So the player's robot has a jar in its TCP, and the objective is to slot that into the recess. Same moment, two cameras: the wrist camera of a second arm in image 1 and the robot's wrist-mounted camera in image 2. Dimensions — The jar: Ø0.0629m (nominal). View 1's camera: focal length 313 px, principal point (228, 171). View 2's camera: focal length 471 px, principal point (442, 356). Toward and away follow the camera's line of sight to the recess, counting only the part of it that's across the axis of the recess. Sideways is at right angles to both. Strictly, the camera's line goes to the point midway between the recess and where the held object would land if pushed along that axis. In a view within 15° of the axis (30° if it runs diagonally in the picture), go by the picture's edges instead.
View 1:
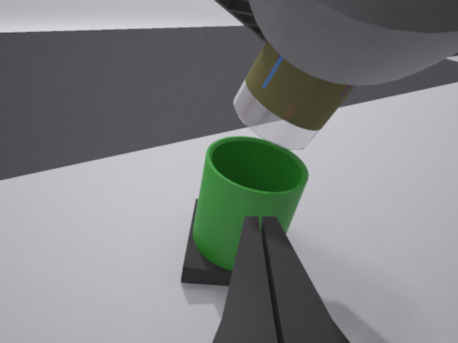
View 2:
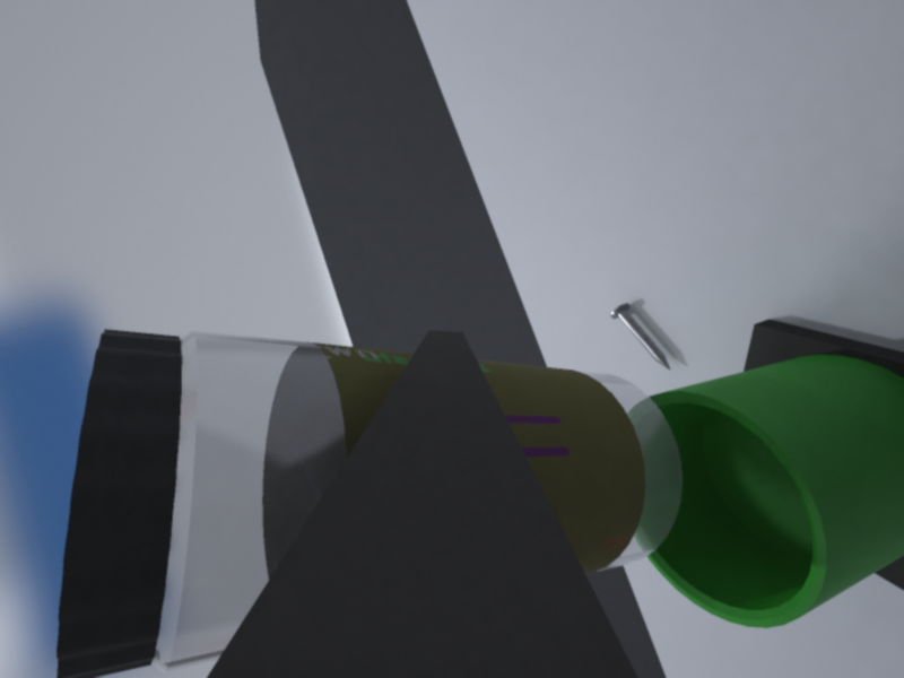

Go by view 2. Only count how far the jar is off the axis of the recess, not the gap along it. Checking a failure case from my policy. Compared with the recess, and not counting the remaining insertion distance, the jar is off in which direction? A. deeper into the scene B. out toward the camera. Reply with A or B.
A

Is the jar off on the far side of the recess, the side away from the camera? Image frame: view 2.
Yes

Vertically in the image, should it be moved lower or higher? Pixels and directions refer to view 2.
Lower

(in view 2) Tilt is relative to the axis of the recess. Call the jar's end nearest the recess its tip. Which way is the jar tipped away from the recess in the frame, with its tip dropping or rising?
dropping

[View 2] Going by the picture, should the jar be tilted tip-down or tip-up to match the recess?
tip-up

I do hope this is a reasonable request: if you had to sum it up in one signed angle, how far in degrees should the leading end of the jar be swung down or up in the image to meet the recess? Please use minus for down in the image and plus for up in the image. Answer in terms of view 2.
+8°

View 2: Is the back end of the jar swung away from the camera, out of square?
No

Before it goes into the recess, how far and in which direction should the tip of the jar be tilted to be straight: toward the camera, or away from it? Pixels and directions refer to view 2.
15° toward the camera

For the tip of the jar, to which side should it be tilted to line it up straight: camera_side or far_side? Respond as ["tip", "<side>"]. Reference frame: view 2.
["tip", "camera_side"]
